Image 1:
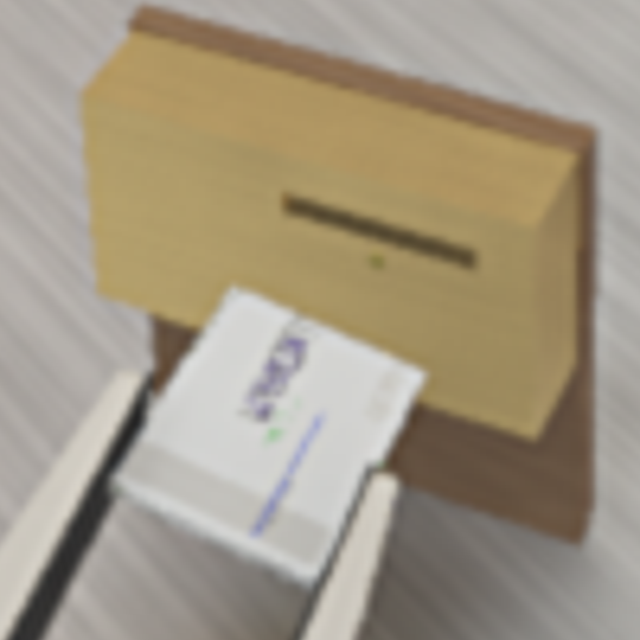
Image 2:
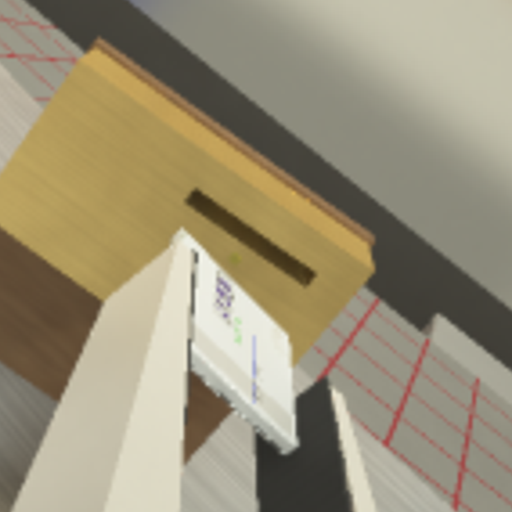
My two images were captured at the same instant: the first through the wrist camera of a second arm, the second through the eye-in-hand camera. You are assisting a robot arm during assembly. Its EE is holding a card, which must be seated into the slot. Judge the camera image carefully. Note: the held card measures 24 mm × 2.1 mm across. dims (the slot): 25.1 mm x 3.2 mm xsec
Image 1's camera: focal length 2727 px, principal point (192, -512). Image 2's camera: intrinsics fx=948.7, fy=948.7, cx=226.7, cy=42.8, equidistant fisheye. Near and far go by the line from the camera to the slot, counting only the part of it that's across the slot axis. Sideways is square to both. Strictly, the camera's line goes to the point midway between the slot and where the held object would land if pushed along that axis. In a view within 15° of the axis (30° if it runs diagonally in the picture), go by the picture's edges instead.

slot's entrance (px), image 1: (377, 231)
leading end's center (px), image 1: (326, 334)
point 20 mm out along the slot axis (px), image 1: (304, 341)
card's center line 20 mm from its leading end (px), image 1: (256, 456)
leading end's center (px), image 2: (231, 287)
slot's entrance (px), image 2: (251, 238)
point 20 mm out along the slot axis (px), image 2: (246, 283)
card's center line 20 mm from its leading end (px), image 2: (227, 347)
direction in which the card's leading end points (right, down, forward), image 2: [0.03, -0.15, 0.99]
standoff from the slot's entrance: 14.1 mm
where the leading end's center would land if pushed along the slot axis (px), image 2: (236, 256)
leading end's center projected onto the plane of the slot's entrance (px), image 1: (376, 256)

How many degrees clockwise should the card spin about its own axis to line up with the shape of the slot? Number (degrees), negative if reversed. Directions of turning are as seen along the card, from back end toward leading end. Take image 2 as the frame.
-11.8

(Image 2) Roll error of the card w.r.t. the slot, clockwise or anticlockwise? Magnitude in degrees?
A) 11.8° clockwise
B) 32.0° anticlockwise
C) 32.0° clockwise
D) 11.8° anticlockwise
A

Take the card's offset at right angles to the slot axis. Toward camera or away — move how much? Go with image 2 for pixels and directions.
3.4 mm toward the camera.

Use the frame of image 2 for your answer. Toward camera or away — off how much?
3.4 mm away from the camera.

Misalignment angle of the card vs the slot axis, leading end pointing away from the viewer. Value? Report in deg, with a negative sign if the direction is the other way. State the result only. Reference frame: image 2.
-1.3

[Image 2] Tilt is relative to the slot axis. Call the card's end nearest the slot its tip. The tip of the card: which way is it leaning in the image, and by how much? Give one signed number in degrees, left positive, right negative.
2.2°

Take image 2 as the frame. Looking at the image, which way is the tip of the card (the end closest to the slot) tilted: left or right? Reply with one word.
left
